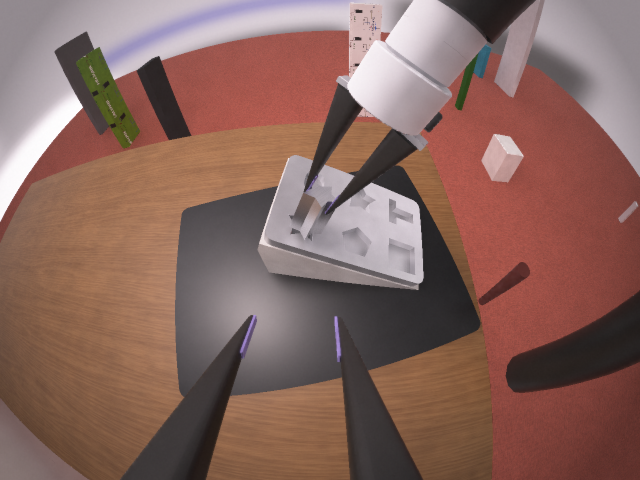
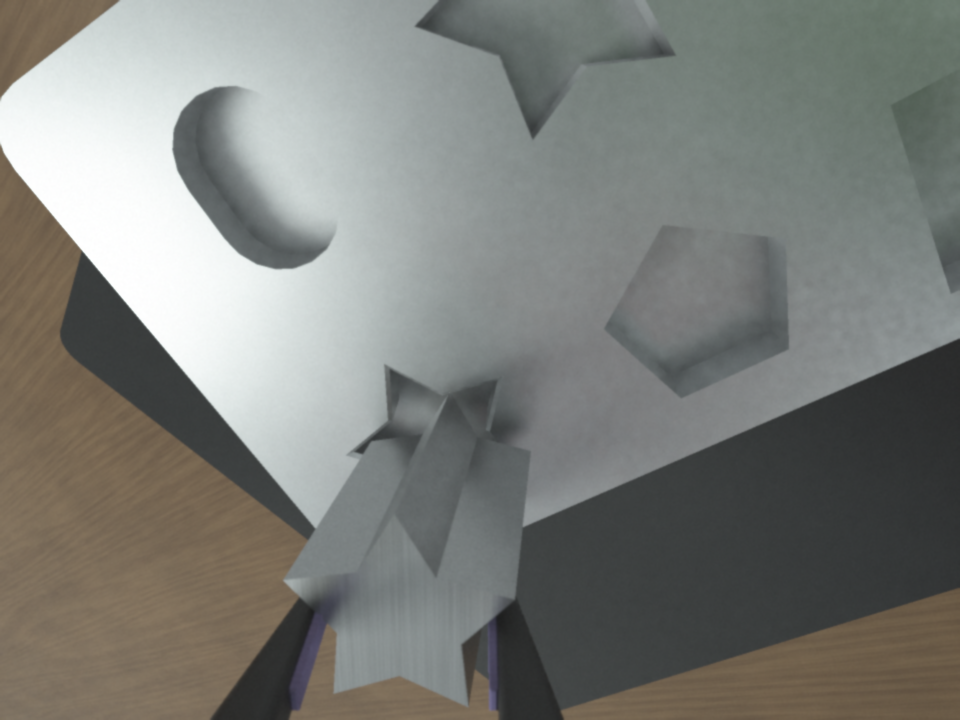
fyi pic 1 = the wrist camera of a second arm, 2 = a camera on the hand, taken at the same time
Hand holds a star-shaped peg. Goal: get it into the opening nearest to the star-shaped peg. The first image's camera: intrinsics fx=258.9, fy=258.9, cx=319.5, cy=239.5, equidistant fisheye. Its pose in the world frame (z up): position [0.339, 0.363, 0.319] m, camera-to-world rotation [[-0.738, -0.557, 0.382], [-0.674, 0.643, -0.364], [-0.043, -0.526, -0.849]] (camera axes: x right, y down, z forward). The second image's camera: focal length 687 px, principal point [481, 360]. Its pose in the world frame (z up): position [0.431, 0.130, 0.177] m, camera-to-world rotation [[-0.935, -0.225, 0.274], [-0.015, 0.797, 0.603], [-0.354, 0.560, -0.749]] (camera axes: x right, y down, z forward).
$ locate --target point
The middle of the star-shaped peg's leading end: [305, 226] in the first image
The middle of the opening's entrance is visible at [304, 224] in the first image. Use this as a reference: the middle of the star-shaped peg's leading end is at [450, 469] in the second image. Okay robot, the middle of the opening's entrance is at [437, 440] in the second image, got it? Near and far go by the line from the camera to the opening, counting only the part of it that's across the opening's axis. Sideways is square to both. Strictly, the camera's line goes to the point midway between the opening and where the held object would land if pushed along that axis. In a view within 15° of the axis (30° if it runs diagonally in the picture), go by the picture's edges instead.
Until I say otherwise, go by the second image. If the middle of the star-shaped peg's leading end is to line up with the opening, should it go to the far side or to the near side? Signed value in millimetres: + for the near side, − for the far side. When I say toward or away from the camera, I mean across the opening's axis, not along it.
4.1
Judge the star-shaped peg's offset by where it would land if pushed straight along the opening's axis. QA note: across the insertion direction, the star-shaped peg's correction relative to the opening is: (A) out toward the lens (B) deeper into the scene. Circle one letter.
A
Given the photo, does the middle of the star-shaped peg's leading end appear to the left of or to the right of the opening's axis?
Right
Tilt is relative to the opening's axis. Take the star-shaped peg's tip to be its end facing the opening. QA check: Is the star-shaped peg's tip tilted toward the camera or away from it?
The tip is tilted 6.5° away from the camera.
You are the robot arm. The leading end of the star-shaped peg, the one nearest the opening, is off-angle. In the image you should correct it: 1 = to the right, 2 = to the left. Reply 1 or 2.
2
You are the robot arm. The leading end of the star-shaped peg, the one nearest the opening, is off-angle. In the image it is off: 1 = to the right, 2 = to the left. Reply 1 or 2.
1
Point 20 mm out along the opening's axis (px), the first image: [309, 215]
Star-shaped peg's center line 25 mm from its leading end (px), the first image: [312, 212]
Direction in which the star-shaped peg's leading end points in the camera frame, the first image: [-0.34, 0.57, 0.75]
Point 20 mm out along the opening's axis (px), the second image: [428, 488]
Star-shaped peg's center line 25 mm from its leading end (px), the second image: [431, 524]
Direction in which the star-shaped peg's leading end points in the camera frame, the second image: [0.12, -0.31, 0.94]
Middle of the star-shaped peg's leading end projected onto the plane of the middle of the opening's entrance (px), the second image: [452, 456]
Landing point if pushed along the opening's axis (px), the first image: [304, 228]
